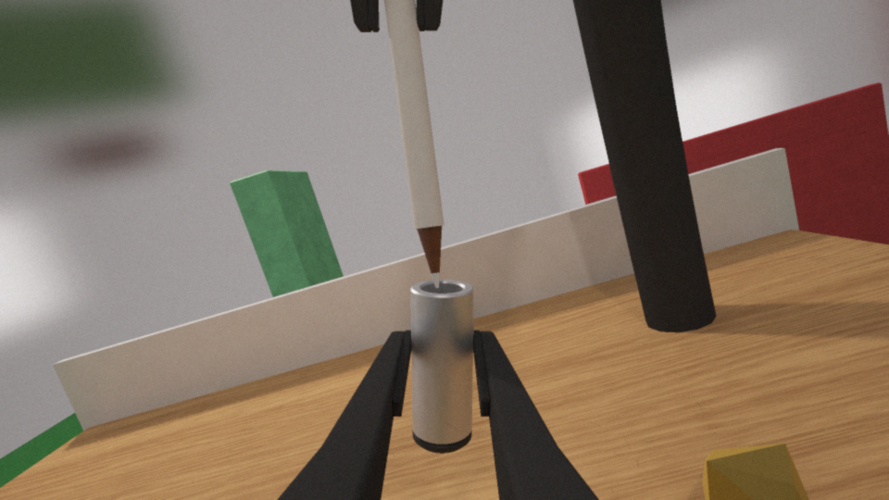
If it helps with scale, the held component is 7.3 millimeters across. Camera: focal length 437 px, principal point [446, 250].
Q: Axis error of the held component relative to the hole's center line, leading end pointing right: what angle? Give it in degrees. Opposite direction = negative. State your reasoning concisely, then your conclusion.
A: Leading end at [437, 287]
50 mm back along its center line: [410, 80]
If it were straight, that would be at [437, 69]
The difference has a component of 28.1 px left
At about 4.36 px/mm, that's 28.1 / 4.36 = 6.4 mm
Its rear end leans asin(6.4 / 50) = 7° that way, so its leading end points right
=> 7
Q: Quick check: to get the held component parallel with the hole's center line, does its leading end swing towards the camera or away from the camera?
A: Away
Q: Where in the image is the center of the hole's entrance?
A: [442, 286]
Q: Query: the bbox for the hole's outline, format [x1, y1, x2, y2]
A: [421, 281, 463, 292]
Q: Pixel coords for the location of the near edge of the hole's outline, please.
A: [442, 292]
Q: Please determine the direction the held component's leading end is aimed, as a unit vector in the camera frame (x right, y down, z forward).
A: [0.13, 0.99, 0.04]
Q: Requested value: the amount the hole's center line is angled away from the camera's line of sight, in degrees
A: 75°
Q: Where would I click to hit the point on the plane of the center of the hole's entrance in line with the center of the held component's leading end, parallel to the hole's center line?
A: [437, 289]
